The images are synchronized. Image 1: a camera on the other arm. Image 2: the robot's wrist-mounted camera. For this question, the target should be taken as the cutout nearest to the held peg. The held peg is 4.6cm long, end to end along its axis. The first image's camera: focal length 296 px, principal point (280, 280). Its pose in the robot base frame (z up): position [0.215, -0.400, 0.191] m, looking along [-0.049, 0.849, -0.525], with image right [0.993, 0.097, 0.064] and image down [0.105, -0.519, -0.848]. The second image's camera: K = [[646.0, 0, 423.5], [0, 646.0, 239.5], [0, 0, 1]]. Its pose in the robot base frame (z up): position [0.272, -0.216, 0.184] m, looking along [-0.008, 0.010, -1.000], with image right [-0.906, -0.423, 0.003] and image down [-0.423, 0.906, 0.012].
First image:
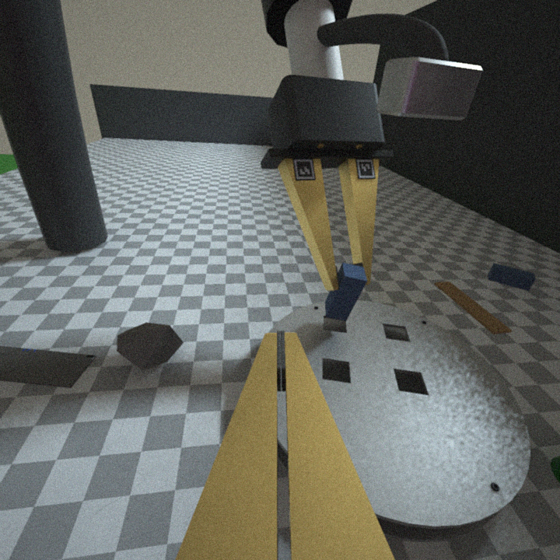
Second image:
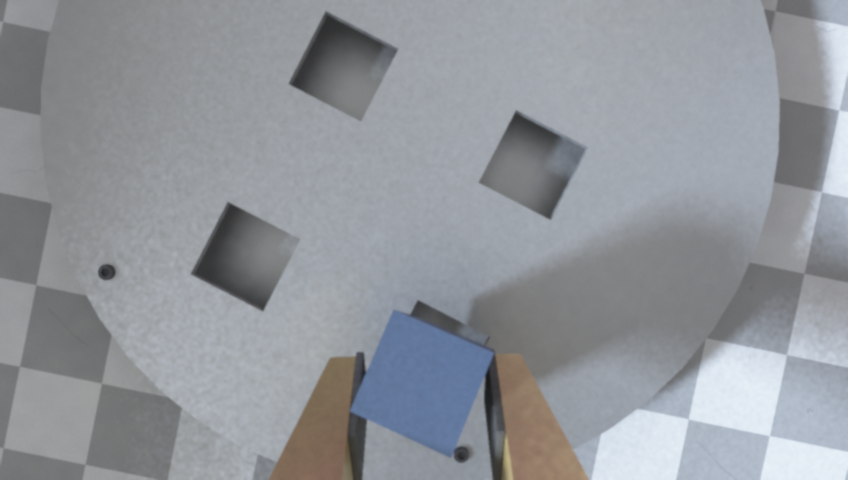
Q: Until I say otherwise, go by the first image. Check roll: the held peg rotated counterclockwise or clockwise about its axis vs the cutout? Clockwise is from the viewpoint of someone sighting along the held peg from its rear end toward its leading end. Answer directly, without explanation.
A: counterclockwise
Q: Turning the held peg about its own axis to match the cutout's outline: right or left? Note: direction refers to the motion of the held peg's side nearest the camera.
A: left
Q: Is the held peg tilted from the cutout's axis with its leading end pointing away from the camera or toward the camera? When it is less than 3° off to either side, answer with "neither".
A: away
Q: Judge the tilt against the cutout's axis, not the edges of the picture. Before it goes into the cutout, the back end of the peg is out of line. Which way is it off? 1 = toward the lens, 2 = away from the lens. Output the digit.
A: 1
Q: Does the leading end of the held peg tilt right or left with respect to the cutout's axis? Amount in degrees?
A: left, 11°
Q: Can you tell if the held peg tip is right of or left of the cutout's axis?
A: left
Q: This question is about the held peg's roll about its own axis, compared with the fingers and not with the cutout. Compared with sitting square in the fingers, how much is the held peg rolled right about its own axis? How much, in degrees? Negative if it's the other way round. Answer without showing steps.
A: -24
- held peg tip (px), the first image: (335, 311)
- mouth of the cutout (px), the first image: (334, 323)
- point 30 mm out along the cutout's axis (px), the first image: (340, 296)
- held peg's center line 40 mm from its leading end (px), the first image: (351, 277)
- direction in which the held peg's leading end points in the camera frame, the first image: [-0.22, 0.76, 0.61]
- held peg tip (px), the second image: (442, 369)
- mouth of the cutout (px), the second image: (435, 354)
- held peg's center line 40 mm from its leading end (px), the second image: (425, 380)
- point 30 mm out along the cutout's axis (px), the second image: (438, 382)
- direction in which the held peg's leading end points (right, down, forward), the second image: [0.10, 0.15, 0.98]
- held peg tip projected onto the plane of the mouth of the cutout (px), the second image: (440, 358)
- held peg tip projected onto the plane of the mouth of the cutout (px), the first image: (332, 323)
